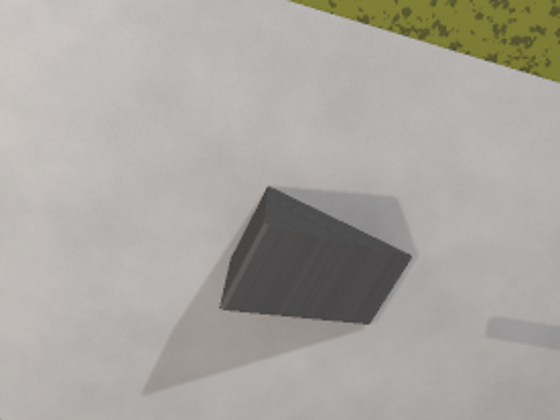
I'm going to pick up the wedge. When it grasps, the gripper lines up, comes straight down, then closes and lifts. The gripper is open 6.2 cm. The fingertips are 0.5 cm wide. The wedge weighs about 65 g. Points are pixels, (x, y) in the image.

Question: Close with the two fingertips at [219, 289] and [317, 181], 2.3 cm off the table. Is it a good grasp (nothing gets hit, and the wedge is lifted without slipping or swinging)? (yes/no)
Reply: yes
